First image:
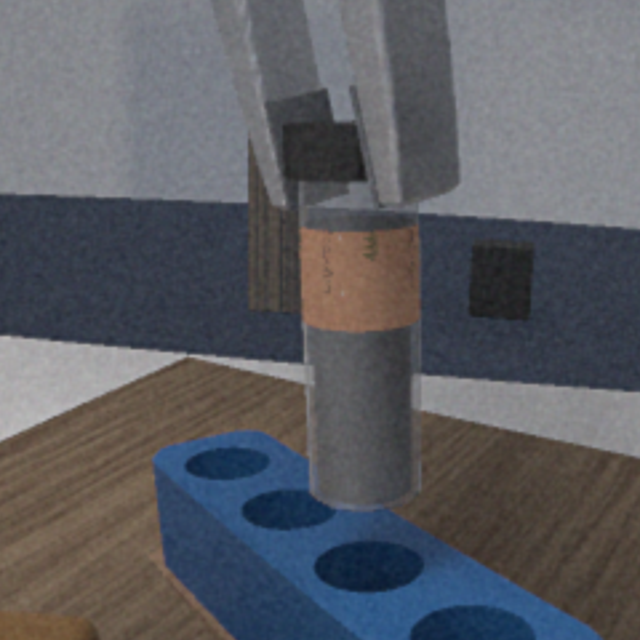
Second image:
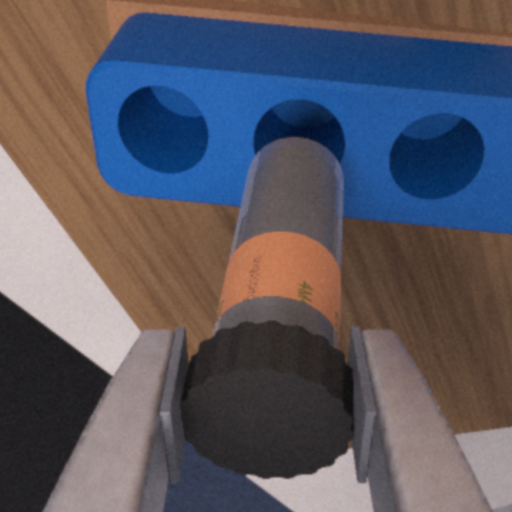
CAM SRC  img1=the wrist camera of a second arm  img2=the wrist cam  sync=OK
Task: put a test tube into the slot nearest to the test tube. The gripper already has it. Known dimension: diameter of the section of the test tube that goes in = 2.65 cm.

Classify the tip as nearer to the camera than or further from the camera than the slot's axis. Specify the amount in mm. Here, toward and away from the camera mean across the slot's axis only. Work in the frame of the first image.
0.3 mm further

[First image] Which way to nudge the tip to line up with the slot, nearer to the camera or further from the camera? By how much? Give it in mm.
0.3 mm nearer
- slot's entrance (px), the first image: (368, 565)
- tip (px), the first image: (365, 491)
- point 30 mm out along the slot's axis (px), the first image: (365, 454)
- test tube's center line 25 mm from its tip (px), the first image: (363, 392)
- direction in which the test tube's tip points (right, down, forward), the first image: [0.01, 0.97, 0.23]
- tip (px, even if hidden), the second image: (295, 181)
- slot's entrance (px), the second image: (298, 145)
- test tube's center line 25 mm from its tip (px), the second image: (288, 234)
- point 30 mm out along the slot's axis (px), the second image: (291, 200)
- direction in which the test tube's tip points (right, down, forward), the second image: [0.09, -0.74, 0.67]
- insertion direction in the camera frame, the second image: [0.10, -0.74, 0.67]
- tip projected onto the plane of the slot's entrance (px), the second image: (300, 145)
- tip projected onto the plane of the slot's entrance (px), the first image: (367, 564)
